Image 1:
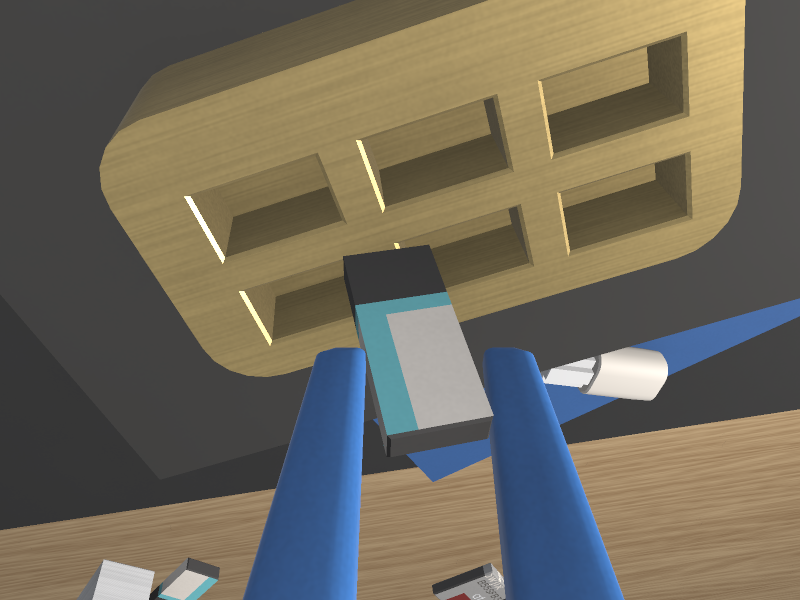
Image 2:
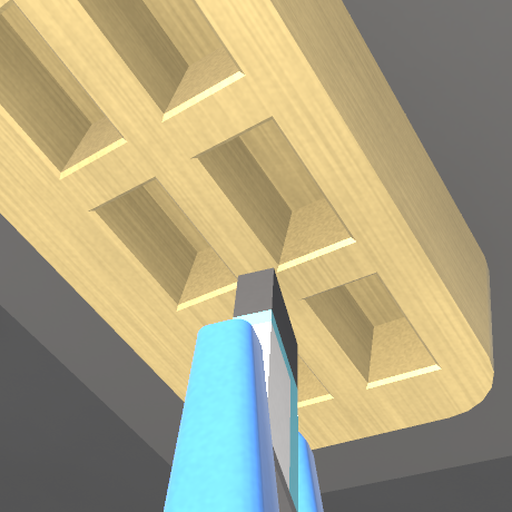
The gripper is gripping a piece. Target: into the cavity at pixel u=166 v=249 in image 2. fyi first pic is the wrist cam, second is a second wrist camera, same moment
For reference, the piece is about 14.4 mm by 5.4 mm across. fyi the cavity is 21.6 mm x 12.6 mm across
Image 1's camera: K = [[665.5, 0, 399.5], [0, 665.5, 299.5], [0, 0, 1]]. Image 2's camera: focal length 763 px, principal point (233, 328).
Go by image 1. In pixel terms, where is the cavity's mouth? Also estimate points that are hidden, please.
(437, 156)
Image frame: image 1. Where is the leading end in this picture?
(385, 260)
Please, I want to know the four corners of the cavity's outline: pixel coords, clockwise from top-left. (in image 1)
(361, 142), (493, 98), (509, 169), (385, 208)
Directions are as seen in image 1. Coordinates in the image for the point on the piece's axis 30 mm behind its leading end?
(431, 409)
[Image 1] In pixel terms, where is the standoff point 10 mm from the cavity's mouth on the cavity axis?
(446, 185)
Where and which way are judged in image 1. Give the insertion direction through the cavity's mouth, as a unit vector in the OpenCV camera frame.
[-0.10, -0.60, 0.79]
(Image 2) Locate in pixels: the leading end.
(268, 309)
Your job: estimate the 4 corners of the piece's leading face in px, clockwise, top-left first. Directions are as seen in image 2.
(241, 275), (271, 269), (294, 342), (266, 347)
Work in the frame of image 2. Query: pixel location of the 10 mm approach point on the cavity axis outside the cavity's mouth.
(149, 291)
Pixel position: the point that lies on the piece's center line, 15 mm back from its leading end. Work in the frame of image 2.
(265, 371)
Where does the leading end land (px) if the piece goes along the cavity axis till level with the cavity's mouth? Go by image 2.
(275, 282)
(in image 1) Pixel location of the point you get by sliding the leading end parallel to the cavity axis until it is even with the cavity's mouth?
(382, 240)
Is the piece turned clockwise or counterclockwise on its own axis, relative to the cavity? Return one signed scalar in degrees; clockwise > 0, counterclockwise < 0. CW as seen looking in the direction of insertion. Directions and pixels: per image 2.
17
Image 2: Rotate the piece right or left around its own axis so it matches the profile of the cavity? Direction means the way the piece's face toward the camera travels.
left
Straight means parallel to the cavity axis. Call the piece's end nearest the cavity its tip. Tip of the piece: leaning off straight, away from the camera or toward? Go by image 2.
Away
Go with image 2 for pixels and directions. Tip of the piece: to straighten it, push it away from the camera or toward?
Toward
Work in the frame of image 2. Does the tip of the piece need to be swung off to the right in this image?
Yes.
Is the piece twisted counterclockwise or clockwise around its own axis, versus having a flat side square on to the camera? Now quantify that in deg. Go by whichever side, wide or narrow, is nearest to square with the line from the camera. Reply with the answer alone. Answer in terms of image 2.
counterclockwise, 18 degrees
